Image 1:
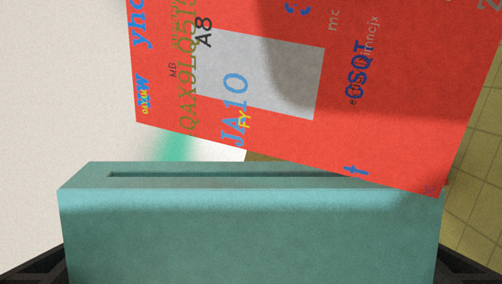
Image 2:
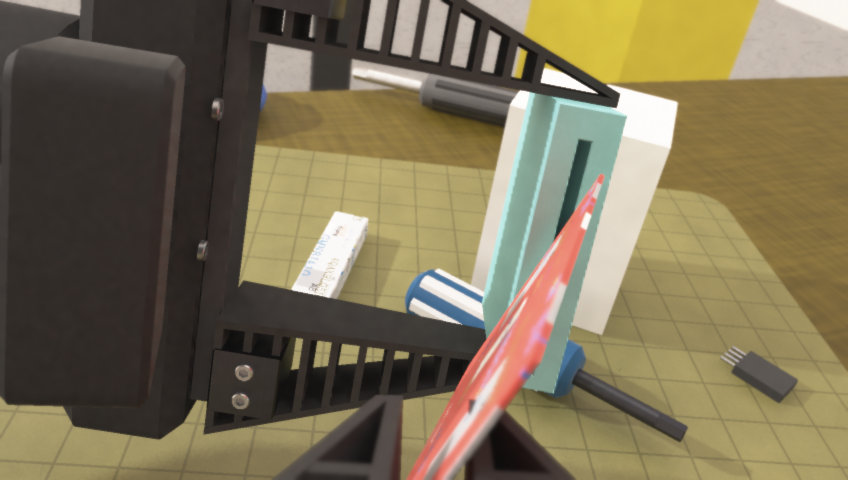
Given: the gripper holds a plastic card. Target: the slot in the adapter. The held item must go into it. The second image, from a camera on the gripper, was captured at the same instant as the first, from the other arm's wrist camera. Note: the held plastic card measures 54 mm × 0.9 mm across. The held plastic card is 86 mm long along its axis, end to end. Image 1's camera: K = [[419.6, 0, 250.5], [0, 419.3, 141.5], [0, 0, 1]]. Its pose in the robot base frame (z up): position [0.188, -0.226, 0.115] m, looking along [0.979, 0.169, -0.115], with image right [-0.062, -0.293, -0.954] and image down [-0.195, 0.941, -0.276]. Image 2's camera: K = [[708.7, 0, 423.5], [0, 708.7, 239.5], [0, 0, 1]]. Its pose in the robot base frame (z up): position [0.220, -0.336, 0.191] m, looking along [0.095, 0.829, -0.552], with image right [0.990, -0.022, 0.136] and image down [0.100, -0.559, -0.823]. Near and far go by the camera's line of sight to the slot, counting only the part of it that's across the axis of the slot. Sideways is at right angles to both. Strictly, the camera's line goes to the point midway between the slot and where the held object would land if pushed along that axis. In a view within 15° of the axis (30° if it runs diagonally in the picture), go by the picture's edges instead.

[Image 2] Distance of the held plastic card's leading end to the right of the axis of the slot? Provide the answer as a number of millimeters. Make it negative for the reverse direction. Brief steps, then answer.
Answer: Tip at (532, 276), slot at (554, 263)
Gap along the axis ≈ 5.2 mm
Pushed straight in, it lands at (529, 268)
Its miss has a component of 25.1 px left
Scale that way ≈ 4.49 px/mm
Offset = 25.1 / 4.49 = 5.6 mm
Answer: -5.6
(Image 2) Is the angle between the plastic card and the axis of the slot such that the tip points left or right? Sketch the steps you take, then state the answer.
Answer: Tip at (532, 276)
50 mm back along its center line: (479, 383)
If it were straight, that would be at (571, 384)
The difference has a component of 84.6 px left
At about 6.55 px/mm, that's 84.6 / 6.55 = 12.9 mm
Its rear end leans asin(12.9 / 50) = 15° that way, so its tip points right
Answer: right
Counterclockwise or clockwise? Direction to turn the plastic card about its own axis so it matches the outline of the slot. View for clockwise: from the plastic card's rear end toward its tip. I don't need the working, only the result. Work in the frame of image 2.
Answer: counterclockwise
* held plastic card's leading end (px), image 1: (273, 156)
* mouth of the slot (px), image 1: (259, 173)
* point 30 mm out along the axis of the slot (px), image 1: (260, 6)
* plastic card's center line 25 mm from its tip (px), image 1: (291, 9)
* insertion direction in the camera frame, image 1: [0.00, 0.96, 0.29]
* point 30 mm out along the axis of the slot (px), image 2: (578, 313)
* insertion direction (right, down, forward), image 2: [0.03, -0.28, 0.96]
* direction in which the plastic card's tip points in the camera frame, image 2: [0.30, -0.28, 0.91]
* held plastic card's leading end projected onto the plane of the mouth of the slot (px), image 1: (273, 184)
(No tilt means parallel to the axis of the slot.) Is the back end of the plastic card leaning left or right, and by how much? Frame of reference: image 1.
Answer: Right, 5°
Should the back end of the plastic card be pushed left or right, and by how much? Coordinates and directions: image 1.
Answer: Left, 5°
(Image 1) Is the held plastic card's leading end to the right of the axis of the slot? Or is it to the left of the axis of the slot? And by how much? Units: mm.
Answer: right, 2.6 mm
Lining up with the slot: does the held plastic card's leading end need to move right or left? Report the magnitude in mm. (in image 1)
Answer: left, 2.6 mm
